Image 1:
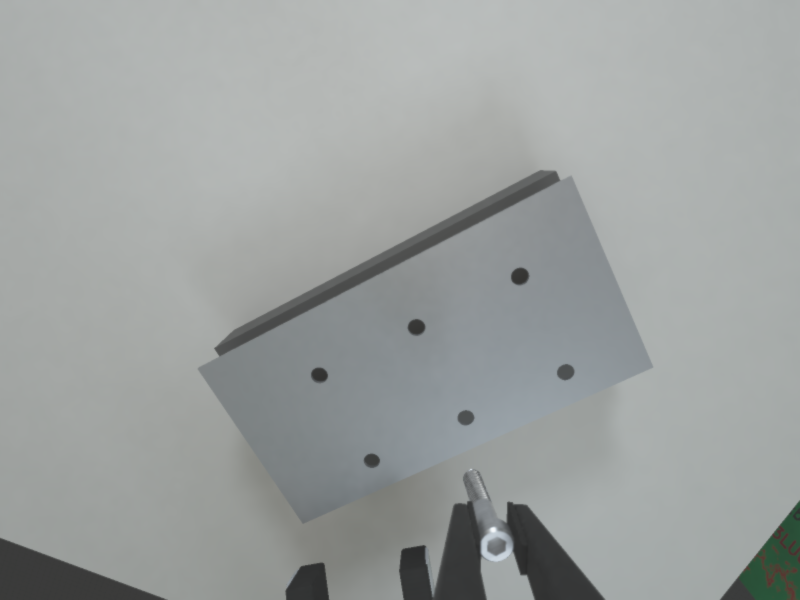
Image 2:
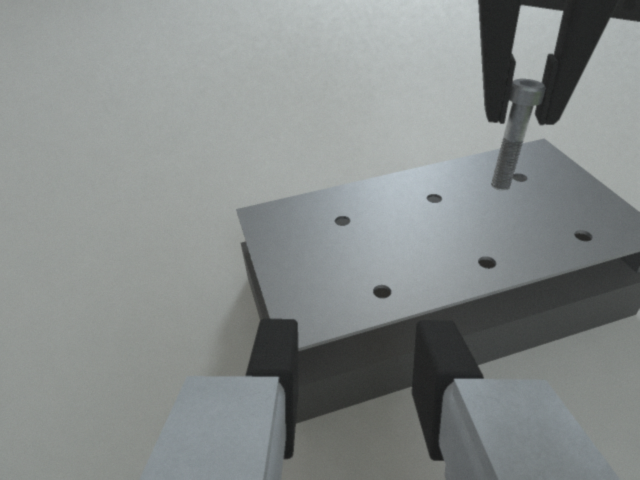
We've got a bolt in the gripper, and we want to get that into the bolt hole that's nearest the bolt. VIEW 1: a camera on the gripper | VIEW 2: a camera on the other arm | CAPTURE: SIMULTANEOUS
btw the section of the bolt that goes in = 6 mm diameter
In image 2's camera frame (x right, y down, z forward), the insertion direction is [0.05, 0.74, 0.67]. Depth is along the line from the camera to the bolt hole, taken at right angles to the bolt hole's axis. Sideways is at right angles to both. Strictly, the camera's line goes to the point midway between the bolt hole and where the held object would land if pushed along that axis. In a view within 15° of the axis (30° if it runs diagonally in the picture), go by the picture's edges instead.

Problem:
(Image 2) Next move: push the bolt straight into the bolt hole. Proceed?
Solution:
No. Swing the bolt's rear end 2° left and 7° to the near side, pivoting on its tip. Shift the bolt 1.5 mm right and 1.8 mm to the far side. Then push it straight in.
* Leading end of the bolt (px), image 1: (472, 477)
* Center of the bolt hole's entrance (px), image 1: (465, 417)
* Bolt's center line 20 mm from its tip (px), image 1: (485, 516)
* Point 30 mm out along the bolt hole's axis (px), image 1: (476, 465)
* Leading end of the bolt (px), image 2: (500, 186)
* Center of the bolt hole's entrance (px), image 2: (487, 262)
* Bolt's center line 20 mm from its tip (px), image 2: (516, 125)
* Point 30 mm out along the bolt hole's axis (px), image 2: (503, 195)
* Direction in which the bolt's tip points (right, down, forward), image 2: [-0.03, 0.81, 0.59]
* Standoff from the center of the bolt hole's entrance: 34.3 mm
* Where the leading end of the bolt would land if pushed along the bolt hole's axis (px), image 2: (482, 264)
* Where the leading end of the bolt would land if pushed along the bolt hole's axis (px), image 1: (460, 421)

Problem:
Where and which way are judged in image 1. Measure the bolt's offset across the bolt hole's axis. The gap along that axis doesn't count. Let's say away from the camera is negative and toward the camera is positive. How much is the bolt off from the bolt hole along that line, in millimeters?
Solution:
-1.0 mm

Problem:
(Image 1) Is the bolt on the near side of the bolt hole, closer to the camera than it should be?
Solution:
No
